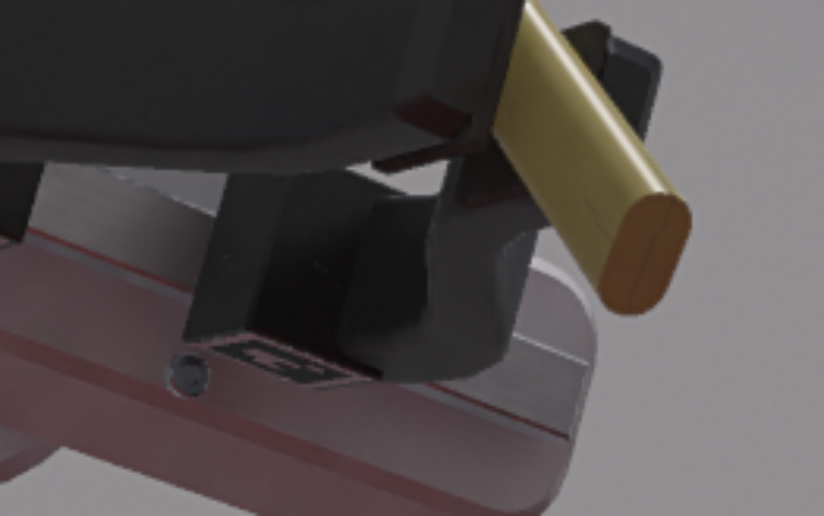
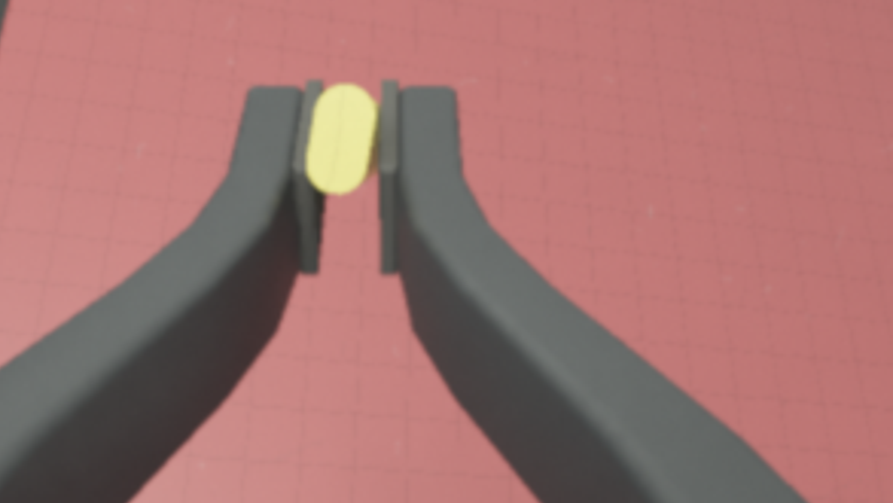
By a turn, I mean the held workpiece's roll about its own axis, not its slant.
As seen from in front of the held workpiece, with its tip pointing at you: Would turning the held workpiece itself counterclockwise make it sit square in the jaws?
No

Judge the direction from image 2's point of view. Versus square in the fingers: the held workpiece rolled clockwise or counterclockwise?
Clockwise
